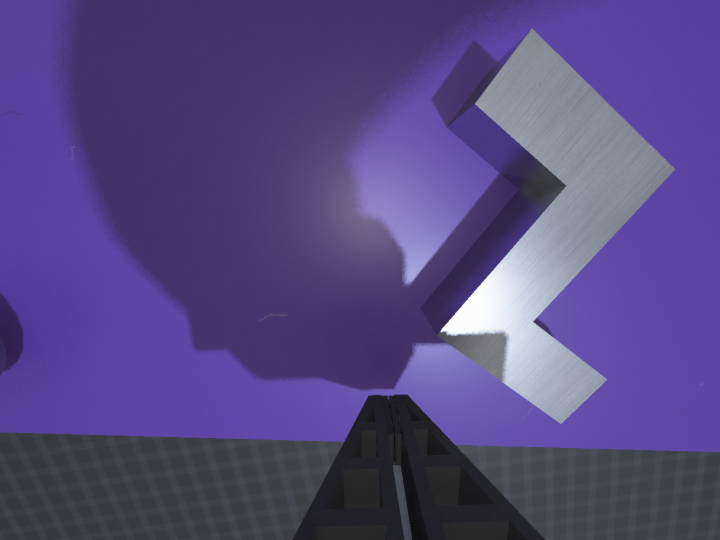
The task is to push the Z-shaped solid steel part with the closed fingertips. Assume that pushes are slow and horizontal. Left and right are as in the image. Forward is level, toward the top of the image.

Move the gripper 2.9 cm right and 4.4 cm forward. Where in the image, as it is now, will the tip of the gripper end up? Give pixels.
(478, 295)

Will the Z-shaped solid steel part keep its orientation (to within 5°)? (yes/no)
yes
